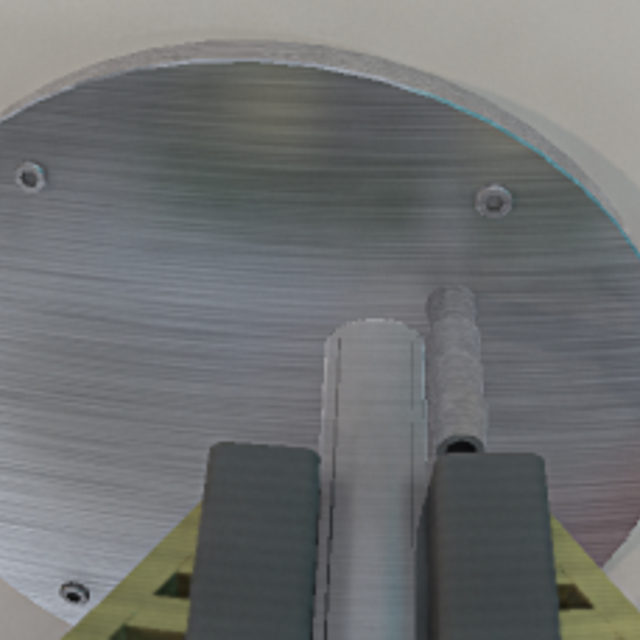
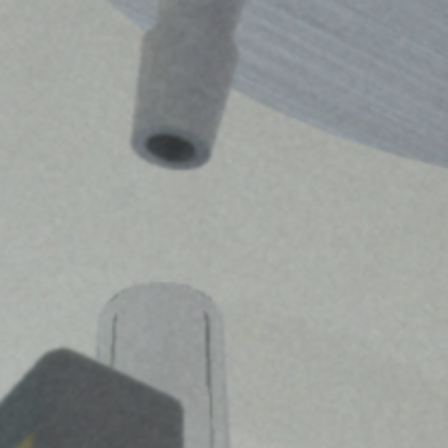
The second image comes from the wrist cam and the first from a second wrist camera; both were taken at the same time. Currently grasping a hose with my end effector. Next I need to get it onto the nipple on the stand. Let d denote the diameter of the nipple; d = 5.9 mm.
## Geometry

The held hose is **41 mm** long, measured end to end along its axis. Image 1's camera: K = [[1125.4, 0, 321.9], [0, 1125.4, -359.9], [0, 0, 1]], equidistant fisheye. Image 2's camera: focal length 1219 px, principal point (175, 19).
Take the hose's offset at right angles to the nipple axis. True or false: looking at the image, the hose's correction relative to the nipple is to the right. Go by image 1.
True
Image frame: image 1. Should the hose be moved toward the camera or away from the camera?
away from the camera
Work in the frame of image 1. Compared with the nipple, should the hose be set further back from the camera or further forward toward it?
Further back
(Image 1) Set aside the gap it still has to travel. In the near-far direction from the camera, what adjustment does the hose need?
Move it farther from the camera.
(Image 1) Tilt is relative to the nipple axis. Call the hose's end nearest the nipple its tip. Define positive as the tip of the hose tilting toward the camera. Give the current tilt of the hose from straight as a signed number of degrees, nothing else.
21.7
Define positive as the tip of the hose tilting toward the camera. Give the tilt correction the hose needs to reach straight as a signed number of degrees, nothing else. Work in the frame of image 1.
-21.7
